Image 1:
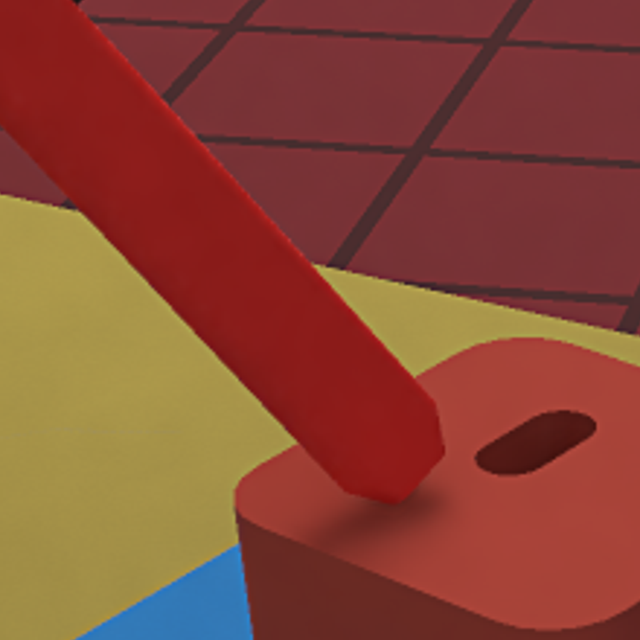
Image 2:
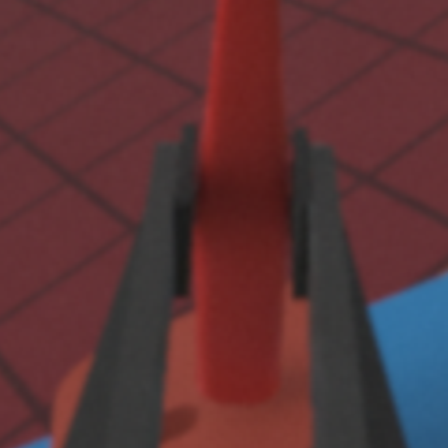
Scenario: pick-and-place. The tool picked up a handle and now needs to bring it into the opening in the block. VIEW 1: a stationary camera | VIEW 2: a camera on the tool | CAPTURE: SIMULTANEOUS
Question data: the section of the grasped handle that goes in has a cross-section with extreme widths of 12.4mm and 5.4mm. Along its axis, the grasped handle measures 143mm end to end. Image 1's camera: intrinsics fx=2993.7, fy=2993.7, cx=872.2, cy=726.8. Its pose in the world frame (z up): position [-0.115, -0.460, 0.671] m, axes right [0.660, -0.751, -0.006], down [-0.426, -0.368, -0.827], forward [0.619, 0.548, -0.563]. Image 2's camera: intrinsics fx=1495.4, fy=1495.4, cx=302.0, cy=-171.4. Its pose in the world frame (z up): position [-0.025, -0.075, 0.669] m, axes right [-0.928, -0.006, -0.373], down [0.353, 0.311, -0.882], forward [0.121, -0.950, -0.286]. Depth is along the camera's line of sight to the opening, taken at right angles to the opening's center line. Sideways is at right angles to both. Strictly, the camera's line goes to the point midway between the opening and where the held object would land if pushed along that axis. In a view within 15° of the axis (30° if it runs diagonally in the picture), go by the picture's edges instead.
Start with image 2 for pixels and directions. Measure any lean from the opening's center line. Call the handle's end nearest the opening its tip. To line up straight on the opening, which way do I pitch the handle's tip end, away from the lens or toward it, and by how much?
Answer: Toward the lens, 34.4°
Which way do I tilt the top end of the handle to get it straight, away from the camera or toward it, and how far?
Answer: Away from the camera, 34.4 degrees
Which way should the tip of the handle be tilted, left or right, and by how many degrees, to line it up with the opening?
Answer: Right, 10.7 degrees
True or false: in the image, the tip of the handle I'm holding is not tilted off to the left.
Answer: False
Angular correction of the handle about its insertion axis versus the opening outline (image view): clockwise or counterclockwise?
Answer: counterclockwise
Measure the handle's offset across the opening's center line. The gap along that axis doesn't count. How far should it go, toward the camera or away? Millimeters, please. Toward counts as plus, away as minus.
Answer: -6 mm
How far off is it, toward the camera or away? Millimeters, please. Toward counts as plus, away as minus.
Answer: +6 mm
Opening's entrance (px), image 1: (536, 442)
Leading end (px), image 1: (418, 477)
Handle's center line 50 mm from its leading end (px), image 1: (41, 68)
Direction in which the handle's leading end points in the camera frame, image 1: [0.59, 0.68, 0.44]
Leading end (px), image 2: (237, 394)
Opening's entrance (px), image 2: (156, 430)
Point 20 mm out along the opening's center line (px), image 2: (103, 328)
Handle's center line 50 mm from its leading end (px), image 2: (242, 222)
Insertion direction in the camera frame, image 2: [0.37, 0.88, 0.29]
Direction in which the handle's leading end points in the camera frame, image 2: [-0.04, 0.71, 0.70]
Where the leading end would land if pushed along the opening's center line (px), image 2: (243, 405)
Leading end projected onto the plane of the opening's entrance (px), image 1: (420, 495)
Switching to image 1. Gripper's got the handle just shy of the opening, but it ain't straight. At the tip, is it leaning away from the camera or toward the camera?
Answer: Toward
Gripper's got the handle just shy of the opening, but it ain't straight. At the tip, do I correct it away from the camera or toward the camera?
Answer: Away
